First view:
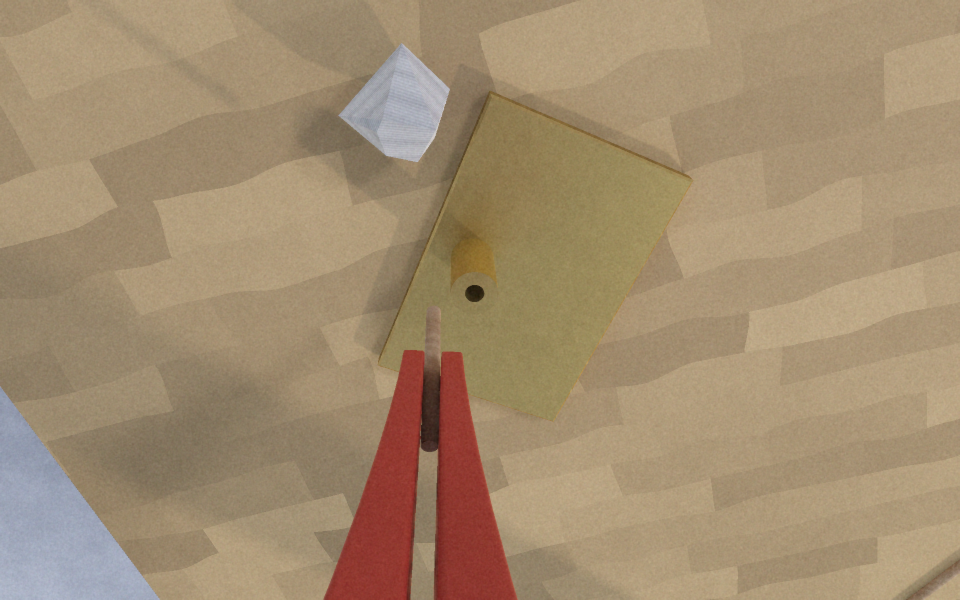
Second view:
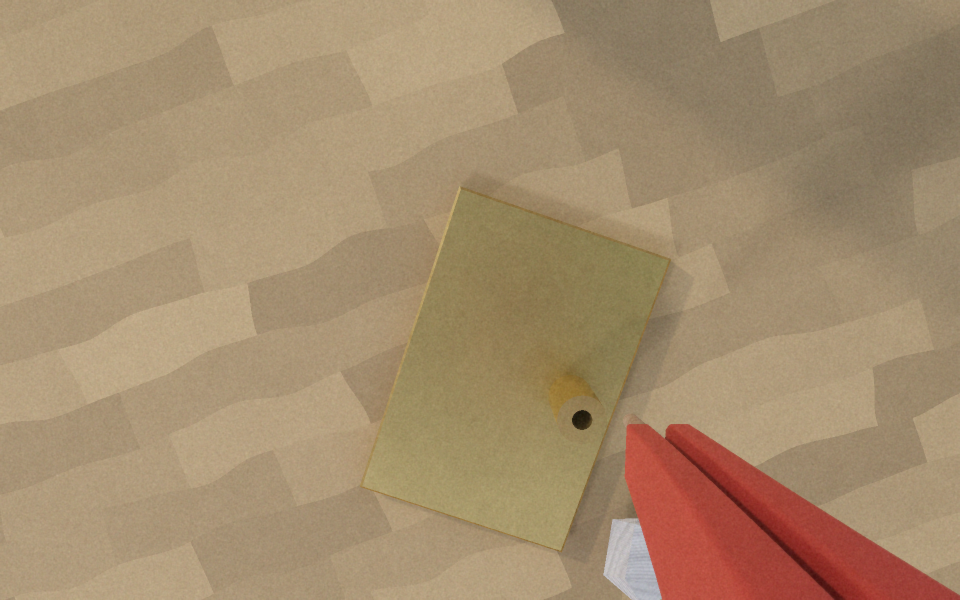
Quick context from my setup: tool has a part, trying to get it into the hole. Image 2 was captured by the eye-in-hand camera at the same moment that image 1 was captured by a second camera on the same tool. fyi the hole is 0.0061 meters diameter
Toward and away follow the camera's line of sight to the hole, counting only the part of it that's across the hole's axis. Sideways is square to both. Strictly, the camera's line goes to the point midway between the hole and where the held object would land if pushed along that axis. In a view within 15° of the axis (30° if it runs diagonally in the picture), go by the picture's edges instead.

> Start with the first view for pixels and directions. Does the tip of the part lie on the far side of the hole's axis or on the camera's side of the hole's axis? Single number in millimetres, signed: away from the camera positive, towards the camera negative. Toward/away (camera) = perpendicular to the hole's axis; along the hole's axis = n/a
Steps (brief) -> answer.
The first view: leading end at [433, 311], hole at [474, 293]
The second view: leading end at [630, 420], hole at [582, 420]
Let g be the gap along the axis, d the offset away from the first view's camera, and s the offset to the right in the first view
s ≈ -12.6 mm
In the first view it looks 4.4 mm out along the axis: 0.46 g + 0.89 d + 0.06 s = 4.4
In the second view it looks 6.1 mm out along the axis: 0.32 g - 0.87 d - 0.37 s = 6.1
Solving: g = 8.4 mm, d = 1.4 mm
So: 1.4
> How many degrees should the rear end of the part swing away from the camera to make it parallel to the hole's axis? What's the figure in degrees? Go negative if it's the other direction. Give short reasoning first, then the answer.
If it were straight, the part would be seen about 29° from end-on
It's seen about 35° from end-on
Its rear end leans 35 - 29 = 6° away from the camera, so its leading end points towards the camera
So: -6
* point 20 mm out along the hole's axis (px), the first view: [476, 325]
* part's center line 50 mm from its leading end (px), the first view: [430, 429]
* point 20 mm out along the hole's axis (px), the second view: [593, 441]
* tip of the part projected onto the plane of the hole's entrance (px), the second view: [624, 412]
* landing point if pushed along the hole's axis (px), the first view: [434, 298]
